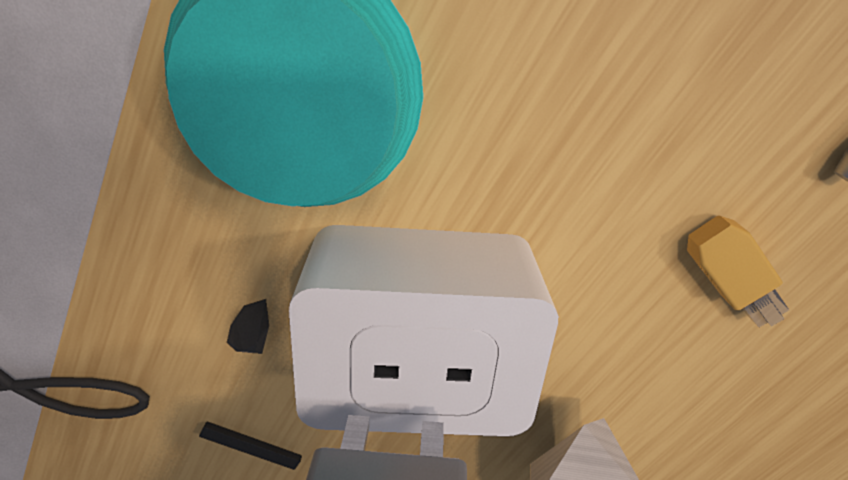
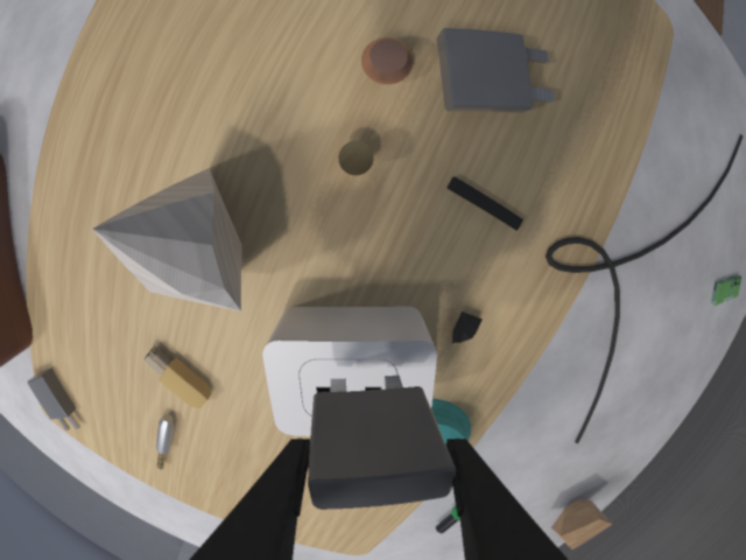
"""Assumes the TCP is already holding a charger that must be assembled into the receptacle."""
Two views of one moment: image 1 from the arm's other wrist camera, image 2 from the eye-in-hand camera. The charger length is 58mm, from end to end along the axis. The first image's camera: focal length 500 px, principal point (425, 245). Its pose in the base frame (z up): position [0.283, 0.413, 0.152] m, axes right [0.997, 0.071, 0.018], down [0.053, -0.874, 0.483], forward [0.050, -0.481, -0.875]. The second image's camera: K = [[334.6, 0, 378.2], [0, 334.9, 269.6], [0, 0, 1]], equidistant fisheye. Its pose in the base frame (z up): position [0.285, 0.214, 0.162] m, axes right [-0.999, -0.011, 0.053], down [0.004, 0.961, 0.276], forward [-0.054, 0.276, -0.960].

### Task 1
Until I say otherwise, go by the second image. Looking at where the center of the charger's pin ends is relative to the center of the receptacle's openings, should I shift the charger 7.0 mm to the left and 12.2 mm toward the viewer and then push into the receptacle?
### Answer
No. That move goes the wrong way. Tilt the charger's rear end 4° to the left, pivoting on its tip. Shift the charger 7.0 mm to the left and 12.2 mm away from the viewer. Then push it straight in.
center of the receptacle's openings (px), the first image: (422, 373)
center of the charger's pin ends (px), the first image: (395, 422)
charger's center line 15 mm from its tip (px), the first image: (390, 465)
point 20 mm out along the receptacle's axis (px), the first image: (423, 426)
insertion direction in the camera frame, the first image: [-0.02, -0.48, 0.88]
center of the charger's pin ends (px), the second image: (365, 380)
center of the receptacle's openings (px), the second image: (348, 391)
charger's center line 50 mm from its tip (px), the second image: (380, 473)
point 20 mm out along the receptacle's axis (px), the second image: (347, 420)
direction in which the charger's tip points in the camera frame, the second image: [-0.12, -0.27, 0.95]
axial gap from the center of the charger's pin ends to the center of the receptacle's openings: 8.3 mm
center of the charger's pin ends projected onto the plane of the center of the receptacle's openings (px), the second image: (364, 369)
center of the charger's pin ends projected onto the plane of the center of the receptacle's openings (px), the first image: (396, 401)
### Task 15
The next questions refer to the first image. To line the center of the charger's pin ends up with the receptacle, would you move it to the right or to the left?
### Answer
right
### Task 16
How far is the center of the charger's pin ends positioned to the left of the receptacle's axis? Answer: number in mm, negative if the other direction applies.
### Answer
7.8
